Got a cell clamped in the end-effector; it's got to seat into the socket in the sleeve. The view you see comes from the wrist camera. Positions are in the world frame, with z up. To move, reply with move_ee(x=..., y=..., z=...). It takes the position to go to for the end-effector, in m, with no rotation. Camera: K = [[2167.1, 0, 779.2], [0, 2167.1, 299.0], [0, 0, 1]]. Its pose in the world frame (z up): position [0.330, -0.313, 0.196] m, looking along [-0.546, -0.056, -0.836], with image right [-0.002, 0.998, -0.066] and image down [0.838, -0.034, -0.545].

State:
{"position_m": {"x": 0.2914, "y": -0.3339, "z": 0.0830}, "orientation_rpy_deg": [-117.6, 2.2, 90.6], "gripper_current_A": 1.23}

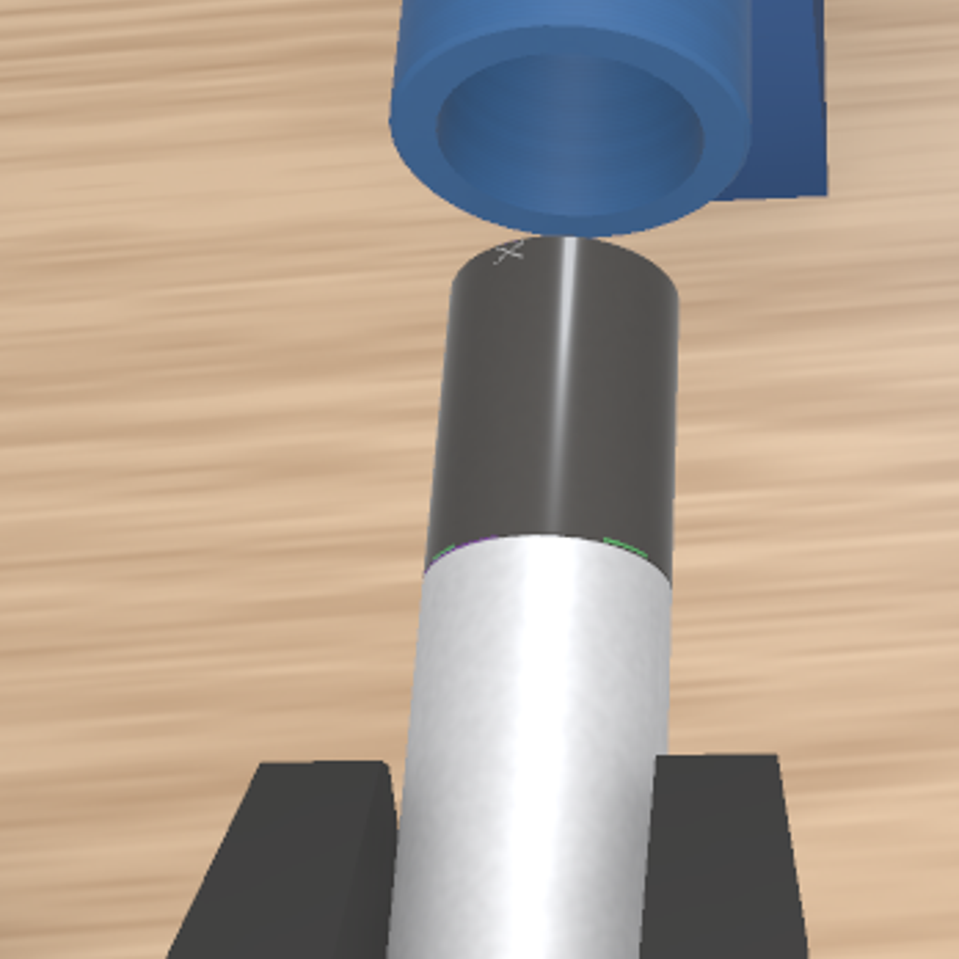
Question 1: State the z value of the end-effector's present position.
0.0830

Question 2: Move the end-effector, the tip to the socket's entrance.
move_ee(x=0.2809, y=-0.3338, z=0.0855)
